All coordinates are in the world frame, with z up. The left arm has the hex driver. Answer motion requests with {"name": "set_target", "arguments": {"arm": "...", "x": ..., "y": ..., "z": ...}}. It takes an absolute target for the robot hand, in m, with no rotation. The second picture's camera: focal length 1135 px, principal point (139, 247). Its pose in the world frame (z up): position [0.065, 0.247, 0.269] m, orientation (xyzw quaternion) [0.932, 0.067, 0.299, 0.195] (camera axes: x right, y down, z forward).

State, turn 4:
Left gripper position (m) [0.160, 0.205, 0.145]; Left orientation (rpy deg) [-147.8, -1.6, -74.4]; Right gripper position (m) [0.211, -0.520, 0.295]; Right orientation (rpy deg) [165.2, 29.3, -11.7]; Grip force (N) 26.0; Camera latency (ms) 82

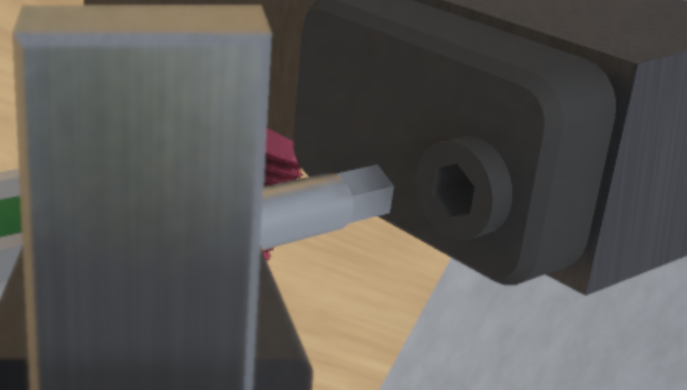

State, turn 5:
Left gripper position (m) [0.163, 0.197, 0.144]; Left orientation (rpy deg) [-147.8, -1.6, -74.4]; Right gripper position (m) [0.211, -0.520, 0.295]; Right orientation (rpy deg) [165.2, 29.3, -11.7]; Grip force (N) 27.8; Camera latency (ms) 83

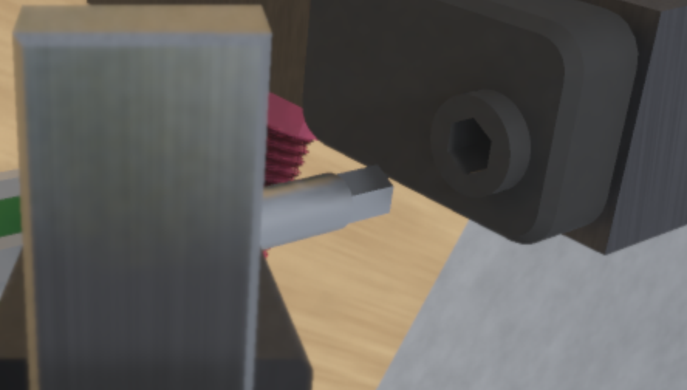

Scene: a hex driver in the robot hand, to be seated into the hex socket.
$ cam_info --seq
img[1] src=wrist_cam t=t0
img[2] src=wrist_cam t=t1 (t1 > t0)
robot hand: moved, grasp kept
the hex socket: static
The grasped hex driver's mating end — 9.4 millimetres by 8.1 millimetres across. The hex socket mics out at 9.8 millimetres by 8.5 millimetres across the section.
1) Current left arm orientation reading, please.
[-147.8, -1.6, -74.4]
